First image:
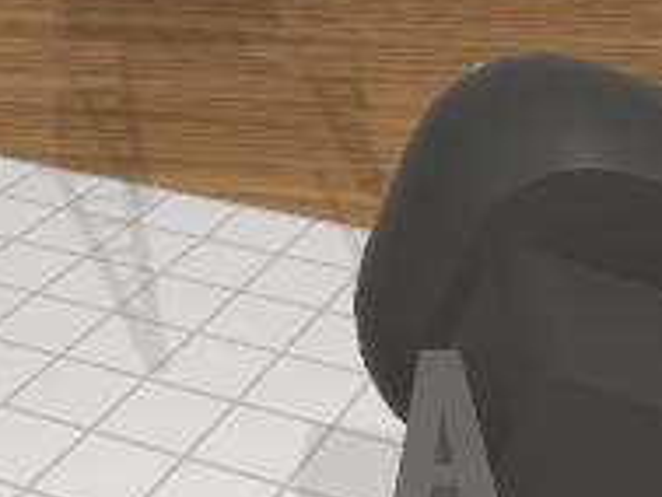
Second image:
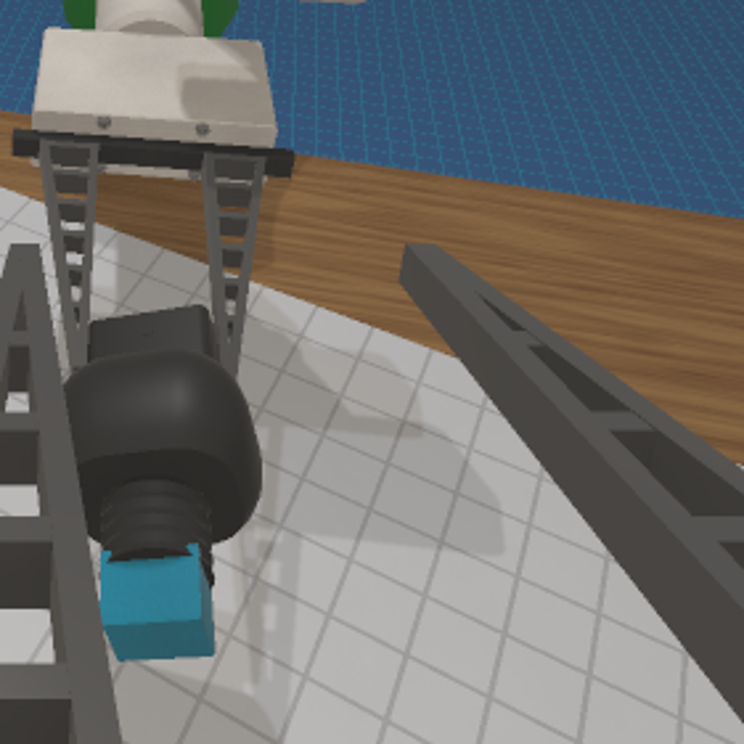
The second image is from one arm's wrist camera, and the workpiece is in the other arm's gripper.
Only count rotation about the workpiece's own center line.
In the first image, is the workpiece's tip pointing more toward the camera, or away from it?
away
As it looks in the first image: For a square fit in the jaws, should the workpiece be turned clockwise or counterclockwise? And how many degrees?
counterclockwise, 19°
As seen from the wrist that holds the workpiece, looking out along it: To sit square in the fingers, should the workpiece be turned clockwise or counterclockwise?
counterclockwise
